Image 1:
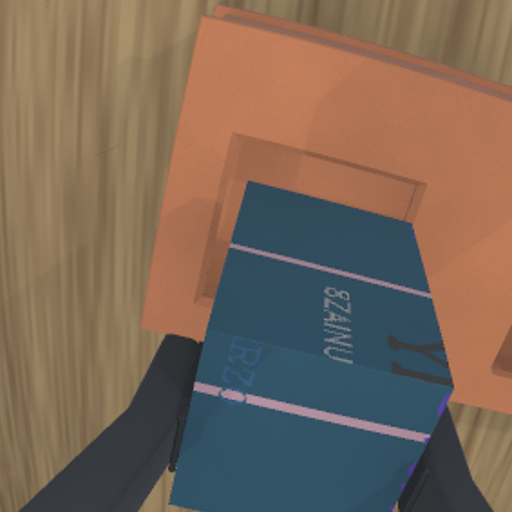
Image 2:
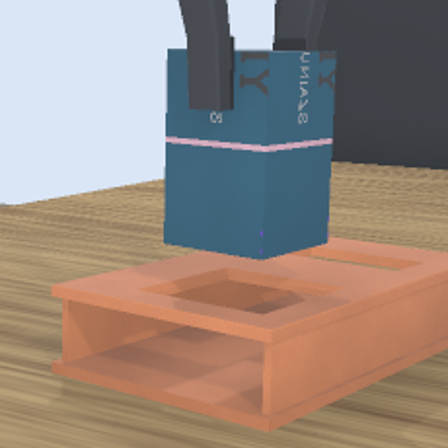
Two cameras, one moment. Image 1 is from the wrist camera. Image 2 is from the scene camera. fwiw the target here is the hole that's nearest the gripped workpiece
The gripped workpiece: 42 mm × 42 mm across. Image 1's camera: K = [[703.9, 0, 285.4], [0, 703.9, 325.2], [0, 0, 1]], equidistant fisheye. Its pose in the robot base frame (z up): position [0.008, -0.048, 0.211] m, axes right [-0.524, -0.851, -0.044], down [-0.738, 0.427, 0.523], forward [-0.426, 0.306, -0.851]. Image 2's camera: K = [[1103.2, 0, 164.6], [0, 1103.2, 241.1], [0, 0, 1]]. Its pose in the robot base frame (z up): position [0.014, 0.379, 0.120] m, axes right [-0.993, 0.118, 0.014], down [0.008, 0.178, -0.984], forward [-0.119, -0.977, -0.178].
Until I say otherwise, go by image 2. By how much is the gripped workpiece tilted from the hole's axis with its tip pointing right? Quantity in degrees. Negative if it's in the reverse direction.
-0.3
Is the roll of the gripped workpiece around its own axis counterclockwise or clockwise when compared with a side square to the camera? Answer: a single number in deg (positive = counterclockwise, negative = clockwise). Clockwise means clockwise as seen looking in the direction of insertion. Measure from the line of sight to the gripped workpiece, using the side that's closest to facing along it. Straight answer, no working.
-34.6
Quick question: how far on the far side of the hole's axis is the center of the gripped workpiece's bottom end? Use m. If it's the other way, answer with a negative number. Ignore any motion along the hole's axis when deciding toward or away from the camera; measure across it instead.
0.0011
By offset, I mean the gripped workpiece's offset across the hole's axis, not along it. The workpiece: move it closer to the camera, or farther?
Closer
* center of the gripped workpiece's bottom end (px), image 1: [308, 274]
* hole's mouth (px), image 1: [305, 245]
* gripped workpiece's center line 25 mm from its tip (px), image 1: [306, 325]
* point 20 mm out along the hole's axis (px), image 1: [303, 279]
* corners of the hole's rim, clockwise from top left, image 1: [237, 140], [418, 188], [363, 339], [201, 299]
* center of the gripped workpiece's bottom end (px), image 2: [246, 243]
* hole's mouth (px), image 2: [242, 288]
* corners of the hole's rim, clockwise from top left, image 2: [145, 289], [227, 268], [338, 287], [261, 312]
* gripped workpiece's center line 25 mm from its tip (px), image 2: [248, 174]
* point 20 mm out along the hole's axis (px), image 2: [244, 234]
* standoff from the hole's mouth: 0.0164 m
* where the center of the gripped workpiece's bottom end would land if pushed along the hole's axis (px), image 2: [245, 288]
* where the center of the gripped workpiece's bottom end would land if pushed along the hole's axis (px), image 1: [309, 247]
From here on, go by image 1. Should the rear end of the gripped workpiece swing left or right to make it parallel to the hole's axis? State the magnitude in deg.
0.3° right
